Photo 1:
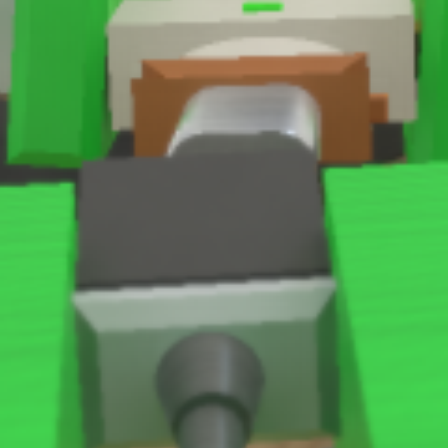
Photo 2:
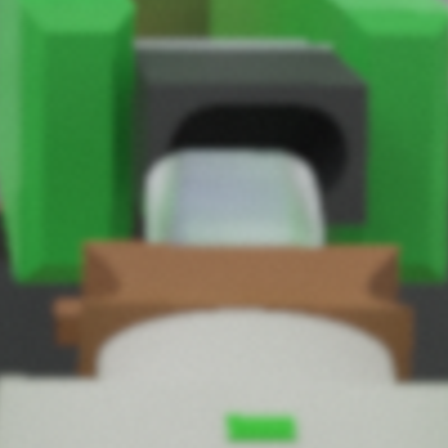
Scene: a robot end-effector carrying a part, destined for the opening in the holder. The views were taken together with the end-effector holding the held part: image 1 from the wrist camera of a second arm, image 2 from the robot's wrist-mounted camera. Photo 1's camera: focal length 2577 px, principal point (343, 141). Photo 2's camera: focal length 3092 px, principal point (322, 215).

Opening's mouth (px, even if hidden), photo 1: (200, 222)
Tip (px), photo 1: (240, 168)
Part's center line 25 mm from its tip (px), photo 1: (254, 107)
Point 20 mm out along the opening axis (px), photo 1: (195, 119)
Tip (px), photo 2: (231, 191)
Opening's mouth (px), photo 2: (258, 154)
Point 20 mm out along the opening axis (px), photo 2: (294, 204)
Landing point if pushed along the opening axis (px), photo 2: (214, 164)
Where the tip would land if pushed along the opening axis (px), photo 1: (246, 228)
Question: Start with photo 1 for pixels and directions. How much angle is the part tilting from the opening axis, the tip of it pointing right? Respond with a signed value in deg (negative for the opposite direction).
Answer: -4
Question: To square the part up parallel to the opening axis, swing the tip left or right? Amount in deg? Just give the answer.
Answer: 4° right
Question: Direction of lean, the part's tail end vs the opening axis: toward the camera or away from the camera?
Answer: Away
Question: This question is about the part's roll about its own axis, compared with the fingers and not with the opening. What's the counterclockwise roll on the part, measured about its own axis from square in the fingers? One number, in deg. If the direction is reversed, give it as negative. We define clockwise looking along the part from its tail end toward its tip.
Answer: -6
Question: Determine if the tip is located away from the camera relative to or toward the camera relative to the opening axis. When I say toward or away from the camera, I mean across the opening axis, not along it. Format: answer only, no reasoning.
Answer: Away
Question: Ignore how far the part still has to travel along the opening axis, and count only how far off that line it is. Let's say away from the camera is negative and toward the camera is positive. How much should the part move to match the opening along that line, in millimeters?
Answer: +1 mm
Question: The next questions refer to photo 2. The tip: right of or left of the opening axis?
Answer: Left
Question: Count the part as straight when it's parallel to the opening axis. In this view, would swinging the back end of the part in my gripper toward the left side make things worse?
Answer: Yes
